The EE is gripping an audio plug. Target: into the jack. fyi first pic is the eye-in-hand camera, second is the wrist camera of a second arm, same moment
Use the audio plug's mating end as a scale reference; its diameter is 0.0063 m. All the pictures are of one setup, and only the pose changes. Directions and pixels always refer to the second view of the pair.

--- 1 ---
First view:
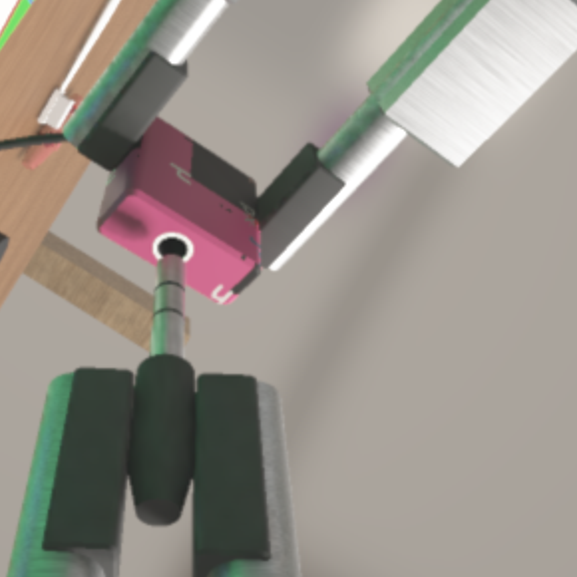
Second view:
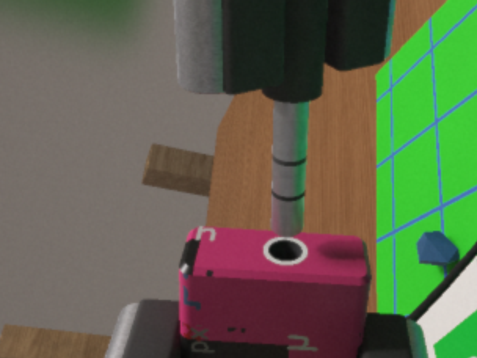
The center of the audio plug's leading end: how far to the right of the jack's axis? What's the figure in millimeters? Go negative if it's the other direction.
0.0
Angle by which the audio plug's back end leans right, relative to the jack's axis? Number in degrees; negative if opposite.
-2

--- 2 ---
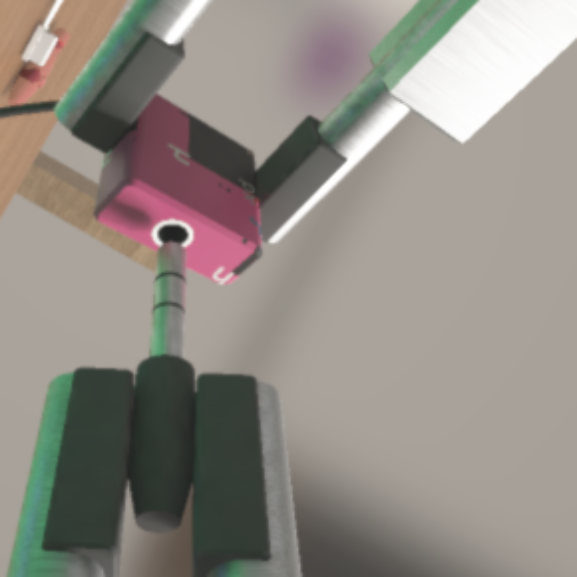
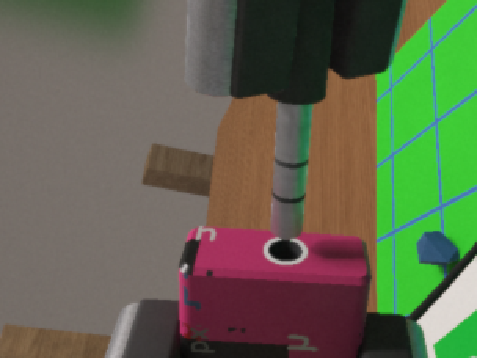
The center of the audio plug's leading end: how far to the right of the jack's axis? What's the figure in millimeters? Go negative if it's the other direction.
-0.1
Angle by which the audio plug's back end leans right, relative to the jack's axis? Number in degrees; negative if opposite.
0
